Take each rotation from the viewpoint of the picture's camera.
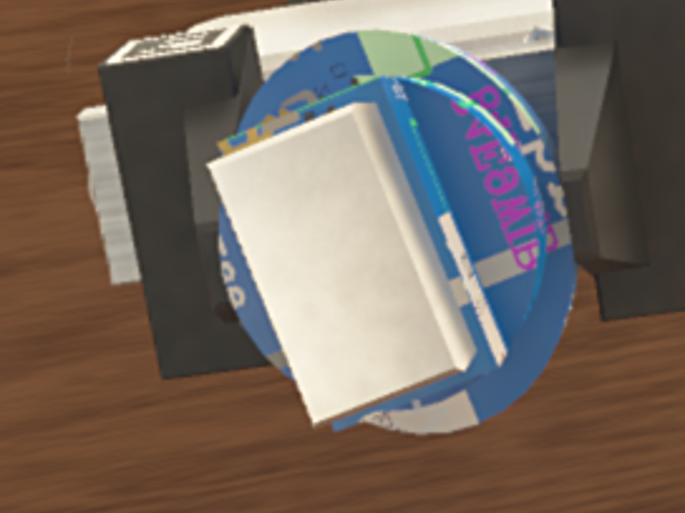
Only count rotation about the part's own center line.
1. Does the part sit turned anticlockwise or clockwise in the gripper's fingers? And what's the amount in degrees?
13.9° anticlockwise
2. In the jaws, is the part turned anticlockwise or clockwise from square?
Anticlockwise
